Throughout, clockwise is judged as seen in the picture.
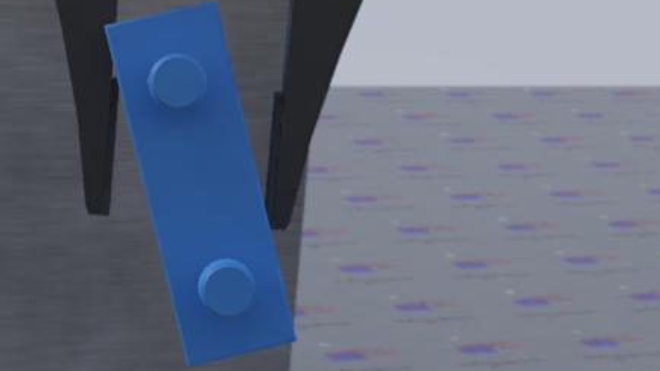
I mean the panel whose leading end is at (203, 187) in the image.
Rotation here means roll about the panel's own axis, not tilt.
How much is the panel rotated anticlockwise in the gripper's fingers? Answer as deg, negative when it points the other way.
18

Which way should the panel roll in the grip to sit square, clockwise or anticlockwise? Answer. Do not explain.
clockwise
